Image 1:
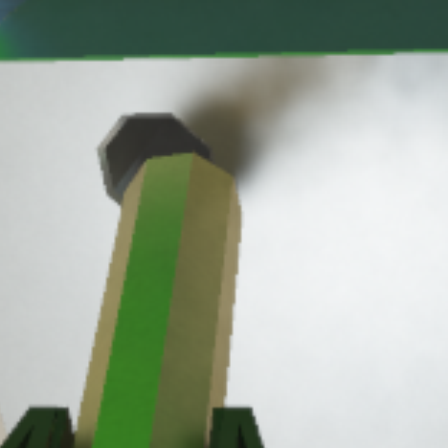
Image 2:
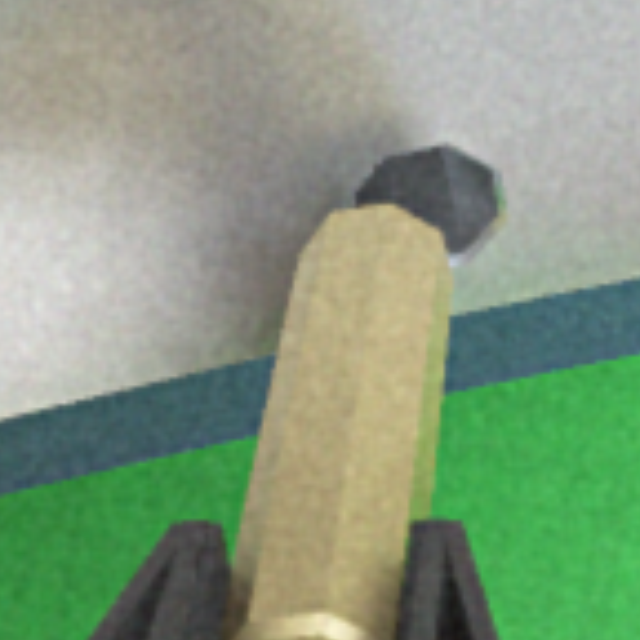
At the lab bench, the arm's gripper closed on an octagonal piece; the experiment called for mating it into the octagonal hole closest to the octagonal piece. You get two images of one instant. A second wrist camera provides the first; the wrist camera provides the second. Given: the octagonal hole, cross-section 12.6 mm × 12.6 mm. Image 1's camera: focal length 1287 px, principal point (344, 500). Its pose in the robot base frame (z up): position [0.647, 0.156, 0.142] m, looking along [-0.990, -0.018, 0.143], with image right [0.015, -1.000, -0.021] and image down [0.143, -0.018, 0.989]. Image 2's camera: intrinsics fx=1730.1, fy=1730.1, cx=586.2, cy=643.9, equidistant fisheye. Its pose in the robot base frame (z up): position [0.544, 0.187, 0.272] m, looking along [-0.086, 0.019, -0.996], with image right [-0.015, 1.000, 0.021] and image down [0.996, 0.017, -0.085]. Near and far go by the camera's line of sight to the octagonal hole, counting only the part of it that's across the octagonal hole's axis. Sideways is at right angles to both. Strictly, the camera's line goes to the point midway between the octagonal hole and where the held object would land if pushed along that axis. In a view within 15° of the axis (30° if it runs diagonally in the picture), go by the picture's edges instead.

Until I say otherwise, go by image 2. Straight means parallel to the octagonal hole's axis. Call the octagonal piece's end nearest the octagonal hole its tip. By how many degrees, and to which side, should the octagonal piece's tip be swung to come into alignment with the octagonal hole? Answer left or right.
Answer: 10 degrees, left
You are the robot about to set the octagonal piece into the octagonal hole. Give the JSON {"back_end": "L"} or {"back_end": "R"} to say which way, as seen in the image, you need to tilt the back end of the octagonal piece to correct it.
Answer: {"back_end": "R"}
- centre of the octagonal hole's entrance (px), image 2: (426, 211)
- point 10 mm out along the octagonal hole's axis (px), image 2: (442, 284)
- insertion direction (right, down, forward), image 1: [0.19, -0.62, 0.76]
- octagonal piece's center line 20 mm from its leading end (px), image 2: (354, 407)
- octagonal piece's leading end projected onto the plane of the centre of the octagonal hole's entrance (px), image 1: (199, 176)
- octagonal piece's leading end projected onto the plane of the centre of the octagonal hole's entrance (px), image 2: (370, 218)
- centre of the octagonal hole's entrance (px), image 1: (158, 172)
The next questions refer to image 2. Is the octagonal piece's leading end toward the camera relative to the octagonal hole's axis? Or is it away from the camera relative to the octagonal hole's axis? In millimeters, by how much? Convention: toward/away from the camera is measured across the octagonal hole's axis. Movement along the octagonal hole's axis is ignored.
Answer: 0 mm
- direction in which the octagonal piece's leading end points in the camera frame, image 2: [0.00, -0.73, 0.69]
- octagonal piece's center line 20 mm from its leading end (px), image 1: (168, 312)
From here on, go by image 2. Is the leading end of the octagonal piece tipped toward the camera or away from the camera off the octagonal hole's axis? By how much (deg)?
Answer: 8° away
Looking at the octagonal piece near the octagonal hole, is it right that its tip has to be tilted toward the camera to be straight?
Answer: Yes
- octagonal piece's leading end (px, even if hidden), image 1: (184, 199)
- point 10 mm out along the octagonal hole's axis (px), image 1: (130, 211)
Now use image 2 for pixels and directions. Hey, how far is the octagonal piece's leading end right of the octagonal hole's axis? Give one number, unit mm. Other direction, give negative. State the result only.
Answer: -5
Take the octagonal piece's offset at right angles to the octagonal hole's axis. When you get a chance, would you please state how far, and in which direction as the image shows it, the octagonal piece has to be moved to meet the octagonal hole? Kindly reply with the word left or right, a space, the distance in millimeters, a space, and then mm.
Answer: right 5 mm
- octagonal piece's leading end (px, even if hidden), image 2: (378, 261)
